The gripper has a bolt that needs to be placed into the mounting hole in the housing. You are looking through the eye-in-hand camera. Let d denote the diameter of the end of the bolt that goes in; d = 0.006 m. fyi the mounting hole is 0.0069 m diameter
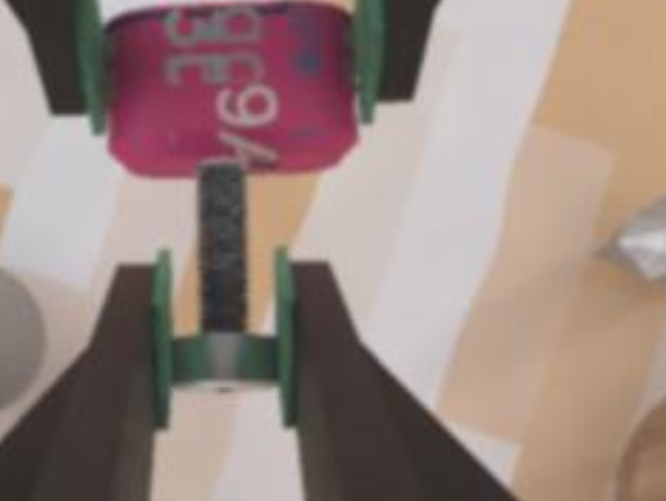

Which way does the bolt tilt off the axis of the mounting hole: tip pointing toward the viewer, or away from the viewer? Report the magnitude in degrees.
0 degrees
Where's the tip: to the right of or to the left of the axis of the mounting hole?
Left
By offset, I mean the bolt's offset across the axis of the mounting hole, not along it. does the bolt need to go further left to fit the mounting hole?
no
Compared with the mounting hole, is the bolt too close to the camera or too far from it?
Too close
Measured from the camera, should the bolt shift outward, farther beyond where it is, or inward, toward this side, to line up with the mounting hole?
Outward
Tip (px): (221, 164)
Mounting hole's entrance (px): (254, 167)
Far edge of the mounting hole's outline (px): (254, 173)
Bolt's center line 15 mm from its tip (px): (223, 302)
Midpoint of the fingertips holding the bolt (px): (223, 306)
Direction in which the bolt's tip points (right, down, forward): [-0.02, -0.99, 0.12]
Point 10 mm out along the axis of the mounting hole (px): (258, 253)
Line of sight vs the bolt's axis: 78 degrees
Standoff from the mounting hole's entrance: 1 mm
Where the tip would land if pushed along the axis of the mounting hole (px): (221, 152)
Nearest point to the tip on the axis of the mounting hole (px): (254, 178)
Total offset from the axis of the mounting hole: 9 mm
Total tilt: 1 degree
